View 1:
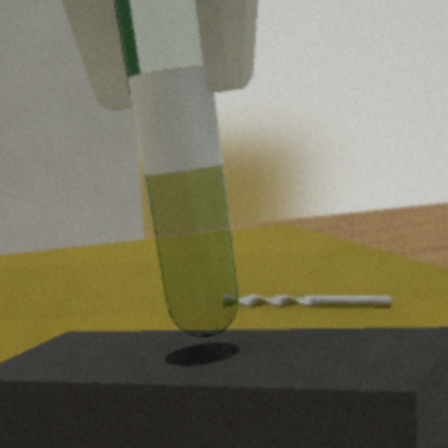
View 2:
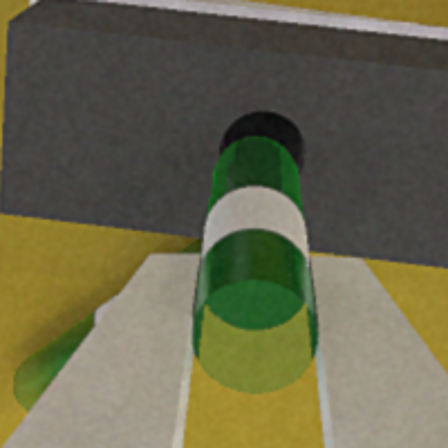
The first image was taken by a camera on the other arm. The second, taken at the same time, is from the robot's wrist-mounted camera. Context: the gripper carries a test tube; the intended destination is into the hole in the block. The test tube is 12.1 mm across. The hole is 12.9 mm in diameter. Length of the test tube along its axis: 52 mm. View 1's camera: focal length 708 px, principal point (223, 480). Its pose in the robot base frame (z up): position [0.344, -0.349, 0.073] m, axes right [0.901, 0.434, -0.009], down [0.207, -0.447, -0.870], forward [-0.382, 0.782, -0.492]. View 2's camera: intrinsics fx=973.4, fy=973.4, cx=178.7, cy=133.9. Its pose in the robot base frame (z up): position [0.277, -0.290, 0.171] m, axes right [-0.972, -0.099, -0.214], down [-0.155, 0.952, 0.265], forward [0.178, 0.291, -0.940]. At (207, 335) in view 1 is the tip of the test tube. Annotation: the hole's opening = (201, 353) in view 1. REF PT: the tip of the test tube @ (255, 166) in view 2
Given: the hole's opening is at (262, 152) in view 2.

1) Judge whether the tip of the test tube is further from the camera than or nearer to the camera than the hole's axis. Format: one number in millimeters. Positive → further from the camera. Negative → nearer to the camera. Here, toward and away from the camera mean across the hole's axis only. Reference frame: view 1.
0.8
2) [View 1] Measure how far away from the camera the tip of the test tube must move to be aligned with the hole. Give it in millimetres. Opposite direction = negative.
-0.8
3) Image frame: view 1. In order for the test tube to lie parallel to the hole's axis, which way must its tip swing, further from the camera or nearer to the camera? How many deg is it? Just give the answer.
0°
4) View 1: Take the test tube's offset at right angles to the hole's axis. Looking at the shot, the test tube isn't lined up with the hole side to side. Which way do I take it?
Left
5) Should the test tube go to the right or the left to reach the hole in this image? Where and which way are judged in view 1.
The left
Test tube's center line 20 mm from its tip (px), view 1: (189, 210)
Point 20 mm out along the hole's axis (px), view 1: (183, 231)
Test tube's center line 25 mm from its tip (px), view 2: (255, 231)
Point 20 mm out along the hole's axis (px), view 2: (263, 199)
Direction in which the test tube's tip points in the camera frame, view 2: [0.08, -0.28, 0.96]
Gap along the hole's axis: 2.8 mm
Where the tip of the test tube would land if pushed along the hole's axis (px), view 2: (255, 160)
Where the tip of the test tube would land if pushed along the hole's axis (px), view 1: (210, 351)
